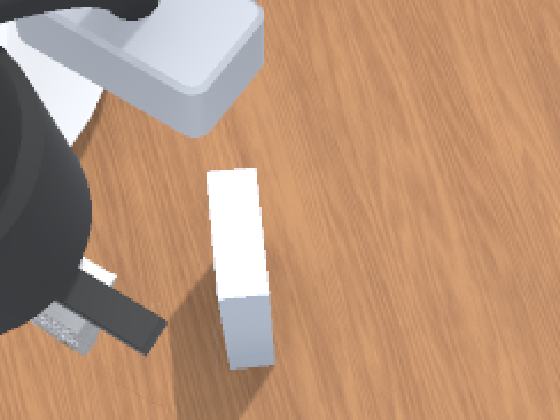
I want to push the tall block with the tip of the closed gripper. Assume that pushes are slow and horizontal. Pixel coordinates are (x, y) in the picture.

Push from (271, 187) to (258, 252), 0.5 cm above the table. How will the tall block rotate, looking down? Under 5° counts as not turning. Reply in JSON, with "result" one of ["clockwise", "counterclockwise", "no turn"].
{"result": "no turn"}
